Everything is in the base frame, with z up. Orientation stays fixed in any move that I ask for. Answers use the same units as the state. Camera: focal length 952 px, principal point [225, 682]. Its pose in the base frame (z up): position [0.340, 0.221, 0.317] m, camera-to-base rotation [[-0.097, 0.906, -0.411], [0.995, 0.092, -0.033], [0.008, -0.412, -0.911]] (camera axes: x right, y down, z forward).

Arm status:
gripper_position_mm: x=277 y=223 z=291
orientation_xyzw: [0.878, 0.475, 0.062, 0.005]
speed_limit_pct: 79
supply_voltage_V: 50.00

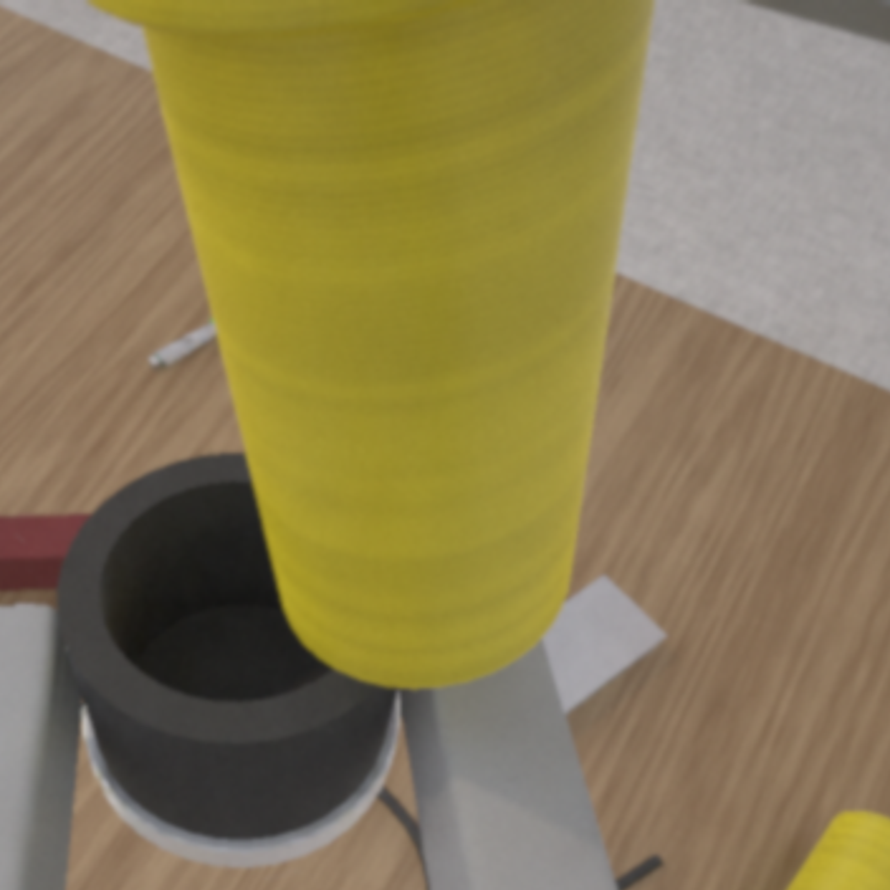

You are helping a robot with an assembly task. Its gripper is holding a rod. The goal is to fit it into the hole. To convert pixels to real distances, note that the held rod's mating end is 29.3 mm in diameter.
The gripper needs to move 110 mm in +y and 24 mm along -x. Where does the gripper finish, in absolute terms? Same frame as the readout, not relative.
x=253 y=333 z=291

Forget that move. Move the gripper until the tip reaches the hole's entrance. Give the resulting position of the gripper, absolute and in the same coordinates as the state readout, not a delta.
x=273 y=204 z=277
